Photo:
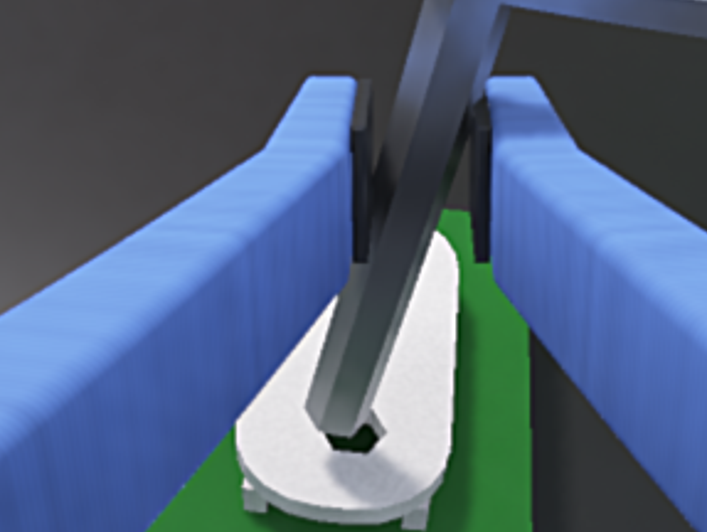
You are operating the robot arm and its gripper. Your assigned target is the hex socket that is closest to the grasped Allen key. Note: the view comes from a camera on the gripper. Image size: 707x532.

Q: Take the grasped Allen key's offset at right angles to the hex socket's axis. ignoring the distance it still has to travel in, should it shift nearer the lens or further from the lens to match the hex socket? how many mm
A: further from the lens, 2.6 mm
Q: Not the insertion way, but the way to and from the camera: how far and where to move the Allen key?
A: 2.6 mm farther from the camera
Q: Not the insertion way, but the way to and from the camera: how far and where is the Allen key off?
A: 2.6 mm too close to the camera
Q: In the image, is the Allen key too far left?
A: Yes
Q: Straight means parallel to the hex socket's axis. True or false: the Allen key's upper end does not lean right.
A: false
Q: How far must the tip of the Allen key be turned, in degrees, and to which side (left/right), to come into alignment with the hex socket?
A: 8 degrees, right
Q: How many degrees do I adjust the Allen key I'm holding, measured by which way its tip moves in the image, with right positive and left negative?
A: 8°
